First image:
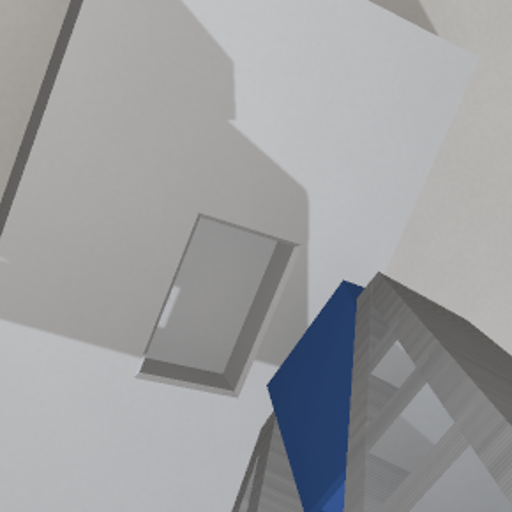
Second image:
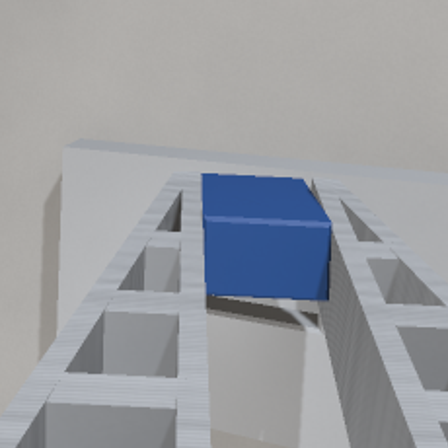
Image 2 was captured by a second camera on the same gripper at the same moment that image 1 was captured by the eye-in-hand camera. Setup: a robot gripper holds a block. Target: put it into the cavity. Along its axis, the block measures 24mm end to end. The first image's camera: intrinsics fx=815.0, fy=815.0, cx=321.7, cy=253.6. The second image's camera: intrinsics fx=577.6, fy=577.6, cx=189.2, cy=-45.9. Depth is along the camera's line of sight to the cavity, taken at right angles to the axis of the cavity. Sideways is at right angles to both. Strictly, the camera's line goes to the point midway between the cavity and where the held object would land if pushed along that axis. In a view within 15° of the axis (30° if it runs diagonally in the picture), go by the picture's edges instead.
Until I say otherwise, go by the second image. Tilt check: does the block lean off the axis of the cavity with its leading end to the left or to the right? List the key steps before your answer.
Leading end at [249, 205]
20 mm back along its center line: [263, 249]
If it were straight, that would be at [224, 246]
The difference has a component of 36.4 px to the right
At about 6.45 px/mm, that's 36.4 / 6.45 = 5.6 mm
Its back end leans asin(5.6 / 20) = 16° that way, so its leading end points to the left
Final answer: Left
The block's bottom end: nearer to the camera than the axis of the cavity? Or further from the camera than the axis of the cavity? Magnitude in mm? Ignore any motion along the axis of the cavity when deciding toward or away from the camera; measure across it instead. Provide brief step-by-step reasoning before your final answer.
The second image: leading end at [249, 205], cavity at [260, 281]
The first image: leading end at [337, 341], cavity at [219, 310]
Let g be the gap along the axis, d the offset away from the second image's camera, and s the offset to the right in the second image
s ≈ -8.2 mm
In the second image it looks -11.0 mm out along the axis: 0.45 g + 0.89 d + 0.06 s = -11.0
In the first image it looks 13.7 mm out along the axis: 0.49 g - 0.86 d + 0.14 s = 13.7
Solving: g = 5.1 mm, d = -14.4 mm
Final answer: Nearer, 14.4 mm
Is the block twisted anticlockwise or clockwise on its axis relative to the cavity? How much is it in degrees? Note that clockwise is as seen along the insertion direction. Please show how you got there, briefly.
Across its leading end, its midline runs from [200, 203] to [297, 208]
Matched to the cavity, that would run from [200, 205] to [297, 206]
So it's rolled about 2° clockwise
Final answer: Clockwise, 2°
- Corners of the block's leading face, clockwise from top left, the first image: [343, 281], [404, 302], [331, 395], [271, 380]
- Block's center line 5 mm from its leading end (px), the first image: [347, 366]
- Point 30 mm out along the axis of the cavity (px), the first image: [304, 420]
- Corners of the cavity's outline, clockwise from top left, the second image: [205, 236], [318, 252], [318, 330], [204, 310]
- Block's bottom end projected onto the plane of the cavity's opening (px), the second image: [254, 197]
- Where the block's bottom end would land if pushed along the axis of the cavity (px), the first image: [322, 327]
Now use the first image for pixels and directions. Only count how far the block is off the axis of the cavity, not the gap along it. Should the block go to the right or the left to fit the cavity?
It should go to the left.
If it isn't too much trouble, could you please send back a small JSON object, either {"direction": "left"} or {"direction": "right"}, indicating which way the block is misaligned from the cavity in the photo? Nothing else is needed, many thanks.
{"direction": "right"}
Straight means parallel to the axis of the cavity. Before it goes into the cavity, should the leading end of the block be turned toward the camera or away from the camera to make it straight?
away
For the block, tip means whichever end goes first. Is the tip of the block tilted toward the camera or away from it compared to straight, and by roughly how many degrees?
Toward the camera, 9°
